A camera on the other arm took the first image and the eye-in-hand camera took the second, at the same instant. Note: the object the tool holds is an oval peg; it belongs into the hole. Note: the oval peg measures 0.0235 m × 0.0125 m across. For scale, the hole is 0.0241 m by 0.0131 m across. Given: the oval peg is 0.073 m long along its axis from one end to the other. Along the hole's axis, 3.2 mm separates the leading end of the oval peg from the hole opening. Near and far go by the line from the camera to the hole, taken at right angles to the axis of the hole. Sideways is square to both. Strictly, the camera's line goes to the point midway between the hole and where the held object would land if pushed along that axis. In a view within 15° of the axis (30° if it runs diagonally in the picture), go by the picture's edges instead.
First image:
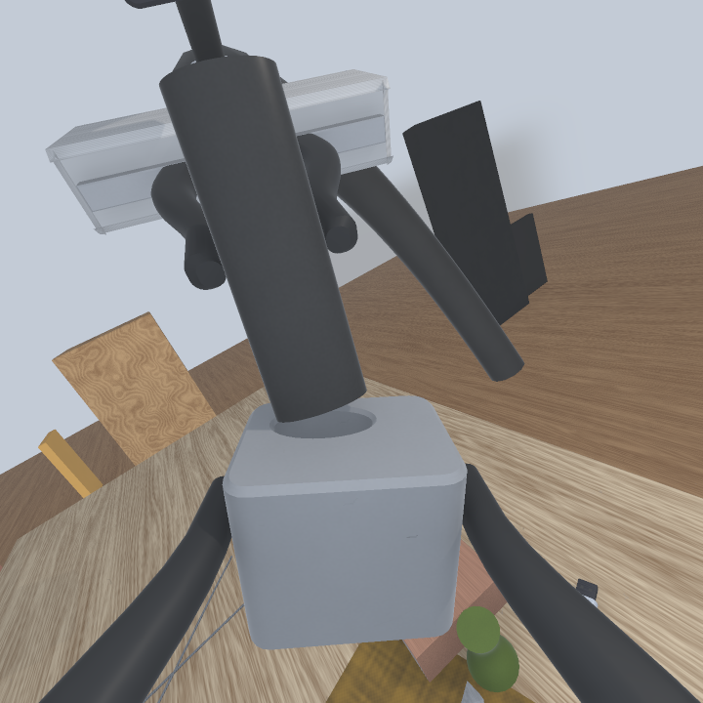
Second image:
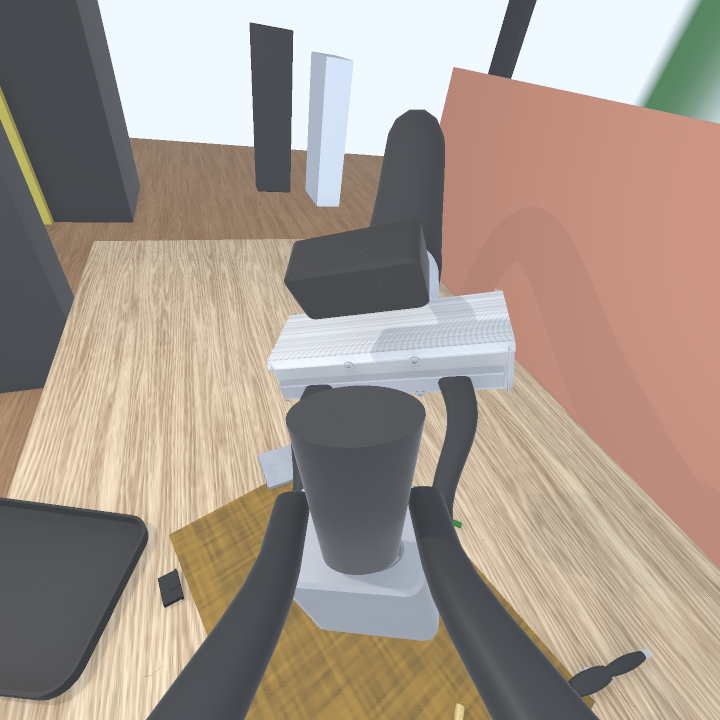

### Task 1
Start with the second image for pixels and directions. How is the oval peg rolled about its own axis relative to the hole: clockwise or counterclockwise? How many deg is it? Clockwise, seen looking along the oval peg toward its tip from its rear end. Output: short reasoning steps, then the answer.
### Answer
Across its tip, its midline runs from (323, 554) to (397, 549)
Matched to the hole, that would run from (324, 547) to (398, 557)
So it's rolled about 11° counterclockwise
Answer: Counterclockwise, 11°
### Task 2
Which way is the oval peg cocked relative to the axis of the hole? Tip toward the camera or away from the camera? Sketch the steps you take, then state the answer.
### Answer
Tip at (360, 552)
50 mm back along its center line: (358, 477)
If it were straight, that would be at (311, 453)
The difference has a component of 38.5 px toward the camera
At about 3.62 px/mm, that's 38.5 / 3.62 = 10.6 mm
Its rear end leans asin(10.6 / 50) = 12° that way, so its tip points away from the camera
Answer: Away
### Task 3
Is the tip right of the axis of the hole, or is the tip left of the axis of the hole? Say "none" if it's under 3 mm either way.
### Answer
none
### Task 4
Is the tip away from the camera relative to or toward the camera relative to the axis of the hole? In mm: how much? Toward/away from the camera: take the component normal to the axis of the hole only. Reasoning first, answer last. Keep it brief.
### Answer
The second image: tip at (360, 552), hole at (363, 547)
The first image: tip at (322, 404), hole at (323, 420)
Let g be the gap along the axis, d the offset away from the second image's camera, and s the offset to the right in the second image
s ≈ -1.5 mm
In the second image it looks -0.6 mm out along the axis: 0.46 g + 0.89 d + 0.01 s = -0.6
In the first image it looks 4.1 mm out along the axis: 0.86 g - 0.43 d - 0.26 s = 4.1
Solving: g = 3.2 mm, d = -2.3 mm
Answer: Toward, 2.3 mm
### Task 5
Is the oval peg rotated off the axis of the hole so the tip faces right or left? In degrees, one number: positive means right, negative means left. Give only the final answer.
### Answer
-8
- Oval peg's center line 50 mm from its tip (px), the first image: (256, 194)
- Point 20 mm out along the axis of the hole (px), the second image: (348, 516)
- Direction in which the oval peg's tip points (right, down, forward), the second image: [0.01, 0.69, 0.72]
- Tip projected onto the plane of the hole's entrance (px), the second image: (362, 556)
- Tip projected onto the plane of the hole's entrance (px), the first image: (323, 415)
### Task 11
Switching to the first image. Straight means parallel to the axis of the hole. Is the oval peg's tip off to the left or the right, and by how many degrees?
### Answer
The right, 13°
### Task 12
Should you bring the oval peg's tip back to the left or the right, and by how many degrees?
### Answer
The left, 13°
